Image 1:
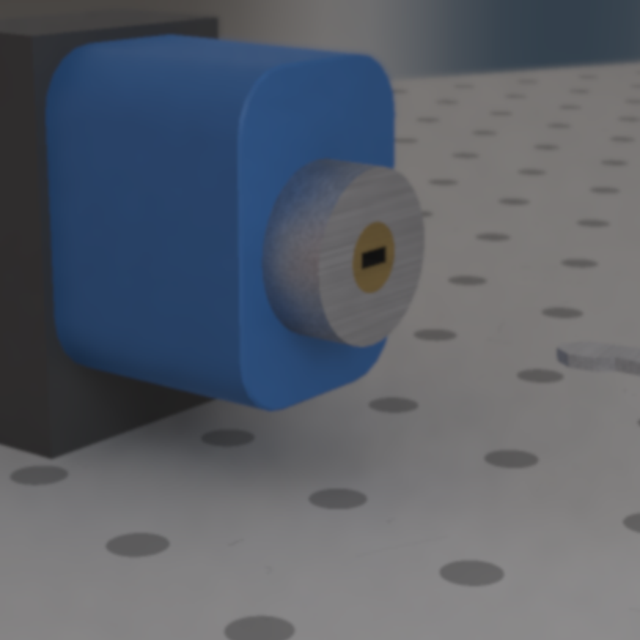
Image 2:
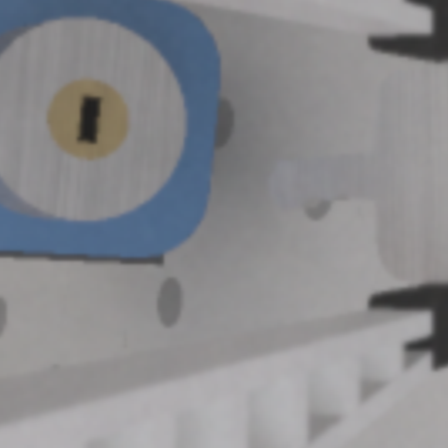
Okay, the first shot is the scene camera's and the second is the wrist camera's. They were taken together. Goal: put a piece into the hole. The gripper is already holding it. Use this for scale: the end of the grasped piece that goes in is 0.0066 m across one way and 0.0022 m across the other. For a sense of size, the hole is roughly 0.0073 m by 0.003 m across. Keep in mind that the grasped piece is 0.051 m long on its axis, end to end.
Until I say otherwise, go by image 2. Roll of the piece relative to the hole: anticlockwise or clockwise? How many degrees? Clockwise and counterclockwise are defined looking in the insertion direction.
Anticlockwise, 6°

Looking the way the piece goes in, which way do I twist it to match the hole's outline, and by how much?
Clockwise, 6°

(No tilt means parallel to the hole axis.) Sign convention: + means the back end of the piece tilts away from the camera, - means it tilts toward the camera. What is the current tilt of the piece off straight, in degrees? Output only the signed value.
-2

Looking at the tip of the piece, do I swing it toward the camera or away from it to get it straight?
Toward

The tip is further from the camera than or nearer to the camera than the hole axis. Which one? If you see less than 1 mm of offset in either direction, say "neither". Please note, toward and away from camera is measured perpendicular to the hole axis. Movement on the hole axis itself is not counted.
Further

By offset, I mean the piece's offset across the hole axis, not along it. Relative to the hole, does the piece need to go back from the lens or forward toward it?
Forward toward the lens, 5.8 mm.

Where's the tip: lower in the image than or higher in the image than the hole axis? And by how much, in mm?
Lower, 10.4 mm

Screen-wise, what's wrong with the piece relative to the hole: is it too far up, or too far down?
It's too far down on the screen.

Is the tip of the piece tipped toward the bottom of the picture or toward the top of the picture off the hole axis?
Down

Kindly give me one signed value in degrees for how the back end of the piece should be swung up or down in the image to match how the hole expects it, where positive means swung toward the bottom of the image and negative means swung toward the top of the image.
+3°
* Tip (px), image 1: [559, 352]
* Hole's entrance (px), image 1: [373, 257]
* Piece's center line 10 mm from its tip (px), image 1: [617, 360]
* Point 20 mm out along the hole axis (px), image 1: [470, 274]
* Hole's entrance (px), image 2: [89, 119]
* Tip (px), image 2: [276, 186]
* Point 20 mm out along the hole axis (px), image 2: [150, 115]
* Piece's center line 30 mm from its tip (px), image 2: [405, 176]
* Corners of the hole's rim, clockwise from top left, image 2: [82, 94], [101, 97], [96, 143], [77, 141]
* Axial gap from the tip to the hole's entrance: 43.1 mm
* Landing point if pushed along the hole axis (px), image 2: [128, 184]
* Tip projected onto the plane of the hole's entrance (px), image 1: [340, 308]

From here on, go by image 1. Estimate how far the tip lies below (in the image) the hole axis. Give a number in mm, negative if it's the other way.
9.6

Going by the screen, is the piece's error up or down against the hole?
The error is down on the screen.
